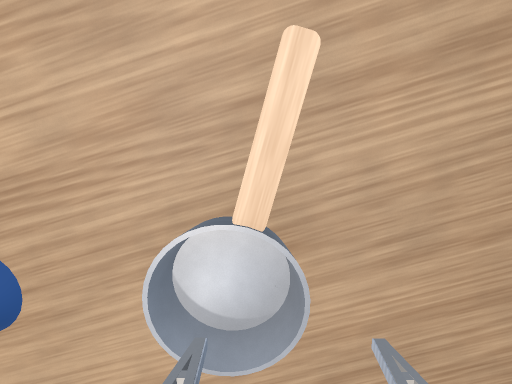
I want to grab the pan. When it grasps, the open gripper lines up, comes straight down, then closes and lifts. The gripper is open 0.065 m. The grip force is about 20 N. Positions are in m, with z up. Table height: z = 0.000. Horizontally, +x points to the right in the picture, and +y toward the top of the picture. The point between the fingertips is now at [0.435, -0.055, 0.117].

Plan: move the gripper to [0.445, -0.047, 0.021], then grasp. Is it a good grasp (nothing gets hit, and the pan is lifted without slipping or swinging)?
No.

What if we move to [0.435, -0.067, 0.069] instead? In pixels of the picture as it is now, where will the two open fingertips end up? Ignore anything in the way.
[222, 301] and [340, 301]

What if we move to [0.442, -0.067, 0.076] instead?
[233, 309] and [356, 310]

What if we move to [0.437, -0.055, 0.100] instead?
[216, 316] and [361, 316]

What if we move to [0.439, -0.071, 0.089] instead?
[225, 331] and [357, 332]

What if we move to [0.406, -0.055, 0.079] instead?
[162, 291] and [288, 292]

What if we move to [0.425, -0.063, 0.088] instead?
[196, 316] and [328, 316]

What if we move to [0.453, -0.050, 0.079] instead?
[253, 282] and [381, 282]

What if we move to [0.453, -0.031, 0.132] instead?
[249, 309] and [445, 310]
